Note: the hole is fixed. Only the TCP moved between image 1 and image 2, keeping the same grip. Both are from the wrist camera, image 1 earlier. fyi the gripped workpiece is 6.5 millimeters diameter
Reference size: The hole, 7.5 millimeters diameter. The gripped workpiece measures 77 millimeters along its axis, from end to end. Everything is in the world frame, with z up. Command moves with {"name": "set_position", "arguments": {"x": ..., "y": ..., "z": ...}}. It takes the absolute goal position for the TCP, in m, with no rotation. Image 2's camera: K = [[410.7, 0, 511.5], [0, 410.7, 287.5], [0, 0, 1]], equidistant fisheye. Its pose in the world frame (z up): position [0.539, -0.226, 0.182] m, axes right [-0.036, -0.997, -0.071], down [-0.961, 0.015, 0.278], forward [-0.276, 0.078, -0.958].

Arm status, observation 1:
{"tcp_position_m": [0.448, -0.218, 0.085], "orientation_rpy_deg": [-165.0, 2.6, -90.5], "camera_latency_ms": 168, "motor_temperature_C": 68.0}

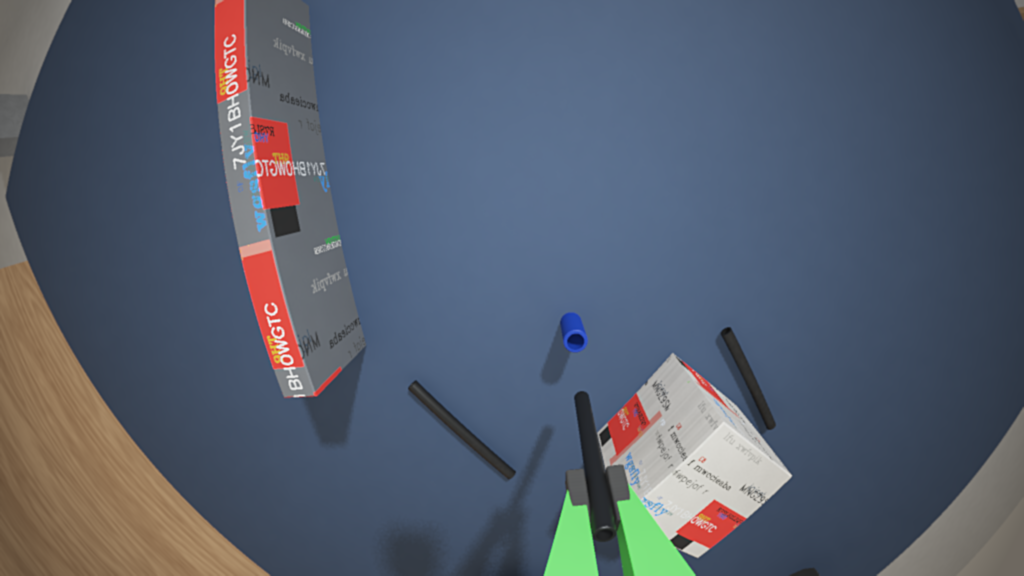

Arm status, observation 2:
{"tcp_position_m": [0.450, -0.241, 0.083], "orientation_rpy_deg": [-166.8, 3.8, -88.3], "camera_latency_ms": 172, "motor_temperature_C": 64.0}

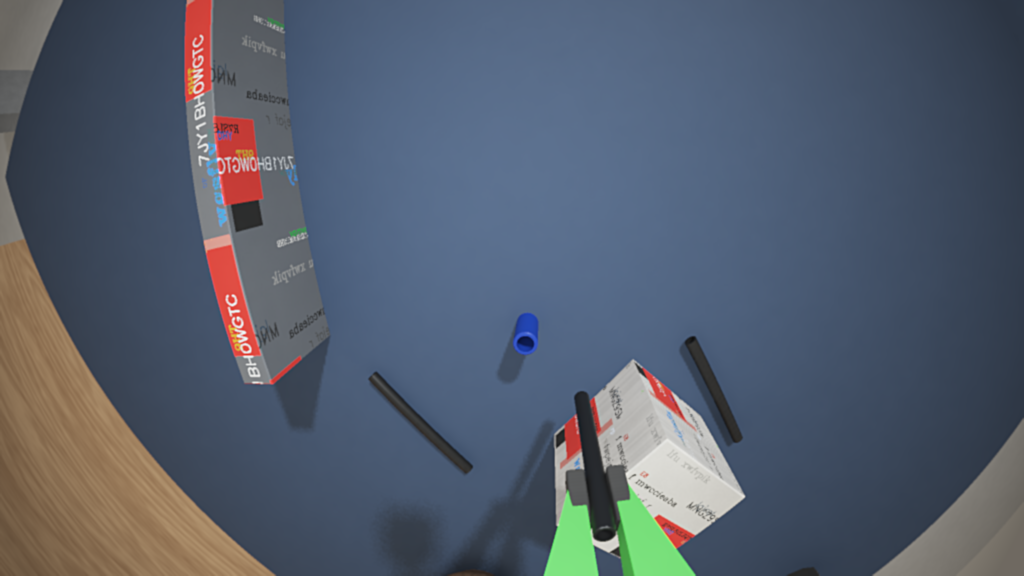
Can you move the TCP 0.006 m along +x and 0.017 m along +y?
{"name": "set_position", "arguments": {"x": 0.456, "y": -0.224, "z": 0.083}}
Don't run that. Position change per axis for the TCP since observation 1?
[0.002, -0.023, -0.002]
